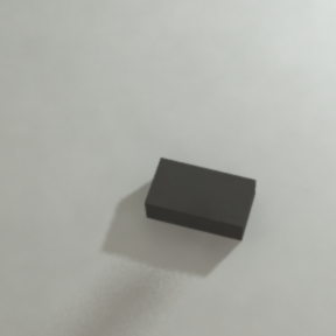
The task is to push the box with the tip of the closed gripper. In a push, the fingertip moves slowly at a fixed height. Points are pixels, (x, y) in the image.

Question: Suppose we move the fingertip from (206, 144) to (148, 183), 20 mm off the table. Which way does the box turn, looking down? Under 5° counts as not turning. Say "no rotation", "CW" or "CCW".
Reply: CCW
